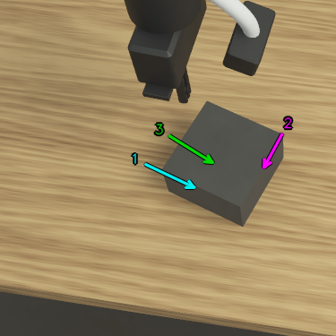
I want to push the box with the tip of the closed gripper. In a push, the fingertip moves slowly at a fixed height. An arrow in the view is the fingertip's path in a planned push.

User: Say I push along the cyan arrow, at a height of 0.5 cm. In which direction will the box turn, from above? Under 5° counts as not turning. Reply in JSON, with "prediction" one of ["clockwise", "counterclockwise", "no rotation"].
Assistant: {"prediction": "counterclockwise"}

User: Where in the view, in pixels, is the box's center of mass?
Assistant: [224, 163]

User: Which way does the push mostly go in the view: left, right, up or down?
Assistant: right
